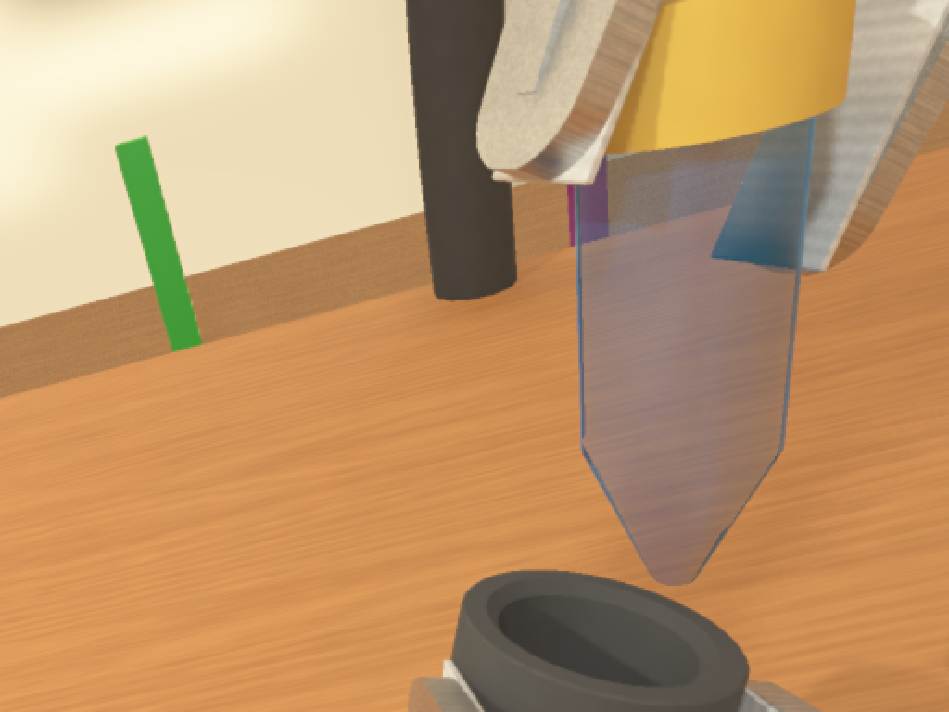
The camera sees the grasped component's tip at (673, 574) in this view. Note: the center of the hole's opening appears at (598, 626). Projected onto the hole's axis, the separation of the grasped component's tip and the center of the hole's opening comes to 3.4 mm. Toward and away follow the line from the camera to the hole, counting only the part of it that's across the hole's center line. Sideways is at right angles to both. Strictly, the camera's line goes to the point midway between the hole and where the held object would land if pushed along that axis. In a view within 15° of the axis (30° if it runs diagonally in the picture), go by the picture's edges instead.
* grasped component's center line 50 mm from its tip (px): (683, 256)
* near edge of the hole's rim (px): (583, 667)
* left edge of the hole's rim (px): (502, 600)
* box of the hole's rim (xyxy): [500, 584, 703, 678]
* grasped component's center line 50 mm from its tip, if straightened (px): (771, 241)
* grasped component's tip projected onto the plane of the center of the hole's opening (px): (667, 593)
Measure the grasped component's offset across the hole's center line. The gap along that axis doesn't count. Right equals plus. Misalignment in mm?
7.8 mm
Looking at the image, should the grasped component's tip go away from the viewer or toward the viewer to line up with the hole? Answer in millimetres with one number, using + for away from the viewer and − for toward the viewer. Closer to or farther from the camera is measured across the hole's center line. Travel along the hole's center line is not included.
-18.7
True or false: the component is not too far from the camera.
False
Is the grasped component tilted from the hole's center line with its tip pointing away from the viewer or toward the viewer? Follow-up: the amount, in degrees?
away, 13 deg
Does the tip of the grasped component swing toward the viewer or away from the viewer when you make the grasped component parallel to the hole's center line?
toward
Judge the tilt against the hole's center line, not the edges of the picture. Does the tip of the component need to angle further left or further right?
Further left
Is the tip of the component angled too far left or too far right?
Too far right
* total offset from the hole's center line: 20.3 mm
